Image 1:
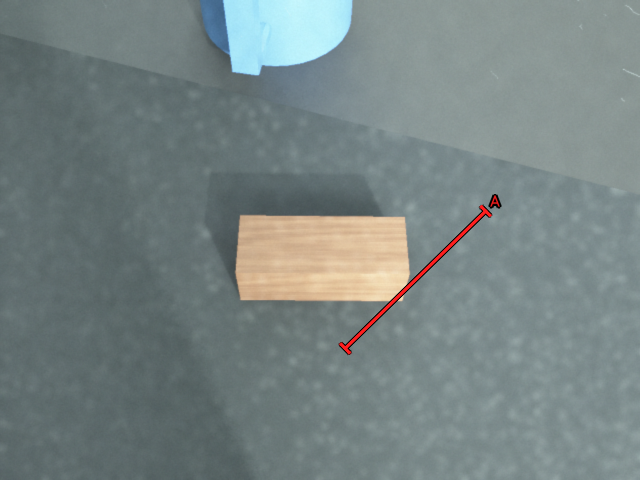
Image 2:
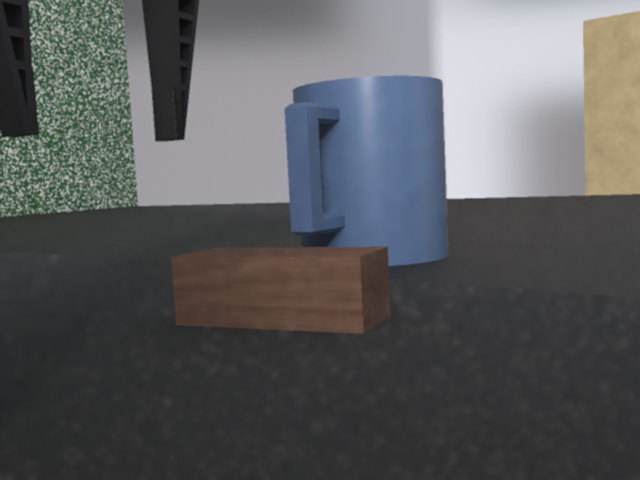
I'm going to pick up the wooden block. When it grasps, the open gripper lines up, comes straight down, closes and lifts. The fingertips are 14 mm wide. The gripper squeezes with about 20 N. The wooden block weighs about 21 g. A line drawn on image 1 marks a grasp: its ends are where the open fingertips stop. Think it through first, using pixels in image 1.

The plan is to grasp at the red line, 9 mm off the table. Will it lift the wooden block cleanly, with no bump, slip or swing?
Open fingertips: (345, 348) and (485, 211)
Way in: clear.
The fingers overlap it by 13 mm from their tips.
They only catch its edge, so the first finger pushes it aside.
Answer: No.
